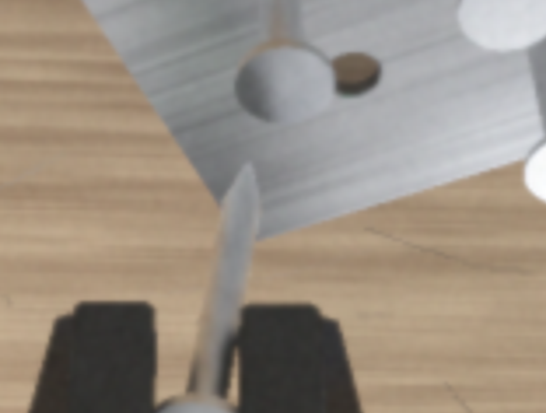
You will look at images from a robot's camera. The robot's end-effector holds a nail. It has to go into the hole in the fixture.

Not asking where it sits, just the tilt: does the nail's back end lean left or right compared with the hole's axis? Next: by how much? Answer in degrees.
Left, 8°
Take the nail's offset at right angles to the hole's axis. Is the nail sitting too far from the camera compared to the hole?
Yes
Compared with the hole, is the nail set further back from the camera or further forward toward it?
Further back
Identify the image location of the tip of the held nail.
(249, 164)
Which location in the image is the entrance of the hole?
(353, 75)
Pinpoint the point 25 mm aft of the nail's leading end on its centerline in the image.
(209, 378)
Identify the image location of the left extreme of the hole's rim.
(324, 77)
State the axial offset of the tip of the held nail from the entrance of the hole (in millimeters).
8.4 mm
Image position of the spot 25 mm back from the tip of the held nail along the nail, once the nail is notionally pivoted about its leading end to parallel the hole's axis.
(253, 381)
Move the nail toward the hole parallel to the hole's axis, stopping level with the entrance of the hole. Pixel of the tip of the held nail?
(247, 101)
